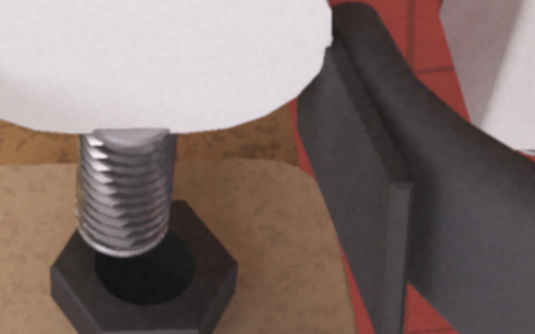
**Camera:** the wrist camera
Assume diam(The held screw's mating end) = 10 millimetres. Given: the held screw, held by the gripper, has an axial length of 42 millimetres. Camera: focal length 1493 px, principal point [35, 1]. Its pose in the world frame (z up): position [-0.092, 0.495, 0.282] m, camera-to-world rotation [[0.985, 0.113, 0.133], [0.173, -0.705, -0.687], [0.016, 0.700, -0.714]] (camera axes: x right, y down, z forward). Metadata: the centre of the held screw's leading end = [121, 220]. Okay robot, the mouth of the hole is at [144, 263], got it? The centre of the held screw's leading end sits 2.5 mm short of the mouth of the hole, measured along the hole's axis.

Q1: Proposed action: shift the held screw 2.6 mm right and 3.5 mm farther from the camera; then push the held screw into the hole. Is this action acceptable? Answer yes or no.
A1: No. That move goes the wrong way. Shift the held screw 2.6 mm right and 3.5 mm closer to the camera. Then slide it straight in.

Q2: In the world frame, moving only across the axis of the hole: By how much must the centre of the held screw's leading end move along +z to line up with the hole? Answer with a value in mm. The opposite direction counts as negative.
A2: +3.7

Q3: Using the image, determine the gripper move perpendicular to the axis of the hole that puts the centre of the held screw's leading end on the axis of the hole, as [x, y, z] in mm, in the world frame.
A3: [2.2, 0.4, 3.7]

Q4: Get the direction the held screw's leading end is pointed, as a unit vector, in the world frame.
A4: [0.17, -0.98, 0.00]

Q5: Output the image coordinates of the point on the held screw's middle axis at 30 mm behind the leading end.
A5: [135, 19]

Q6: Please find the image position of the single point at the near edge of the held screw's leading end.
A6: [119, 258]

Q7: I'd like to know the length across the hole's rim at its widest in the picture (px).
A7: 101 px

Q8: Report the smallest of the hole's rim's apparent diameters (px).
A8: 82 px

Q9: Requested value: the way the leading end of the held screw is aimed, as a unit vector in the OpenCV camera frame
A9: [0.00, 0.71, 0.70]

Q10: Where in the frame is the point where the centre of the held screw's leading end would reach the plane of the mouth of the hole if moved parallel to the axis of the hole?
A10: [121, 235]

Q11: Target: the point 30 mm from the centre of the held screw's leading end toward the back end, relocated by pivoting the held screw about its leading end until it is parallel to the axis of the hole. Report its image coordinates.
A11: [130, 19]
